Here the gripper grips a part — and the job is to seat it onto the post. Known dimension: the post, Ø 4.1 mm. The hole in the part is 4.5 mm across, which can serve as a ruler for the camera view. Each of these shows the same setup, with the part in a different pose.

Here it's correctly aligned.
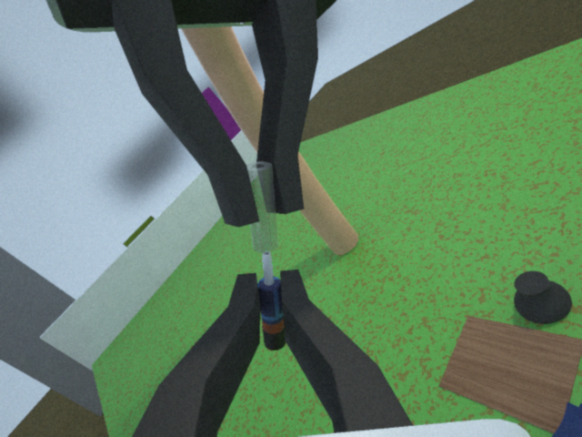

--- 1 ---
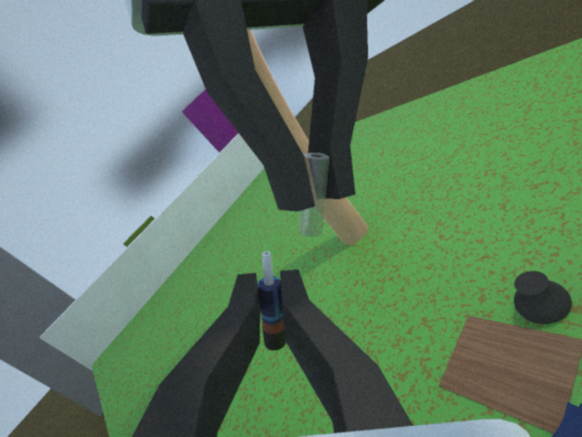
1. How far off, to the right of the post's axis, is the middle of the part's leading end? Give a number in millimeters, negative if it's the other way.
18.4
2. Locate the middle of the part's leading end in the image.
(310, 231)
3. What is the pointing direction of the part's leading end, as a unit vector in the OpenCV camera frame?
[-0.04, 0.91, 0.41]

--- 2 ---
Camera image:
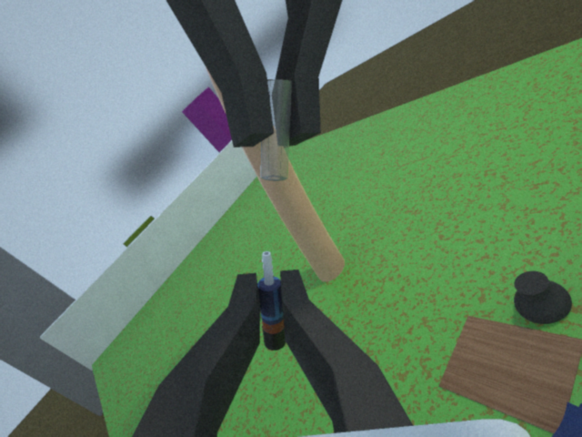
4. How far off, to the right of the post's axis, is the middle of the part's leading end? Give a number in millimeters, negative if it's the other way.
5.3
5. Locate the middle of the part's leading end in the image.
(274, 178)
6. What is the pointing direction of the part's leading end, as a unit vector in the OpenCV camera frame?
[-0.04, 0.95, 0.32]
